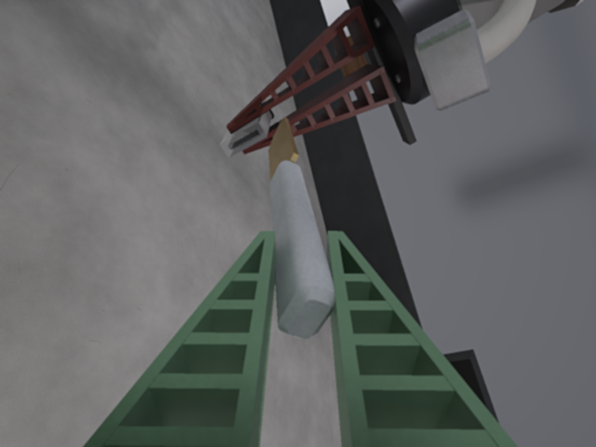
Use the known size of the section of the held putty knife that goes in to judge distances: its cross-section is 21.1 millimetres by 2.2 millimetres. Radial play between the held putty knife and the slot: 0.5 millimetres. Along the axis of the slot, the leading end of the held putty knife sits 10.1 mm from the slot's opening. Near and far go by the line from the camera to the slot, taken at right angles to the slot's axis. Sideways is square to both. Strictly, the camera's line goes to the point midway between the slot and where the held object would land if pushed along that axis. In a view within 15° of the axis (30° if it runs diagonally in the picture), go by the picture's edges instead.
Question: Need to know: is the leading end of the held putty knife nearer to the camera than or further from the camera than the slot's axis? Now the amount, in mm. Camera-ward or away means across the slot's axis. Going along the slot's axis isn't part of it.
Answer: Nearer, 16.5 mm
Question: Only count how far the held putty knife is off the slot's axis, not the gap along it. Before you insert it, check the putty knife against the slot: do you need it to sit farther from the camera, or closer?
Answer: Farther
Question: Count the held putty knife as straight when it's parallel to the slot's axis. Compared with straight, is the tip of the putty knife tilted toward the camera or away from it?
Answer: The tip is tilted 5° away from the camera.
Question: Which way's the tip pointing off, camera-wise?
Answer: Away from the camera.
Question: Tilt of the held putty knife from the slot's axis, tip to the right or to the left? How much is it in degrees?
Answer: Left, 4 deg
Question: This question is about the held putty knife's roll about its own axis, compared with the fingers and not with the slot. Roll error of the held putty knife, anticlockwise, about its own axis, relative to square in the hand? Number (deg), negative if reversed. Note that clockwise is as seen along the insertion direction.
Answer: -27
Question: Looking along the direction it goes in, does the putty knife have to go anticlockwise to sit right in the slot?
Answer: No
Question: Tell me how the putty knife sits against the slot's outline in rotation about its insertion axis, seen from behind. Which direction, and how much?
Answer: Counterclockwise, 34 degrees
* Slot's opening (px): (243, 140)
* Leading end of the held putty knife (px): (277, 131)
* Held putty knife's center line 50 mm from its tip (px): (281, 158)
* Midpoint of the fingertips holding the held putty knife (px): (301, 248)
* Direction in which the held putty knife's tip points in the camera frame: [-0.09, -0.49, 0.87]
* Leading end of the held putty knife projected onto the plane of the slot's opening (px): (278, 125)
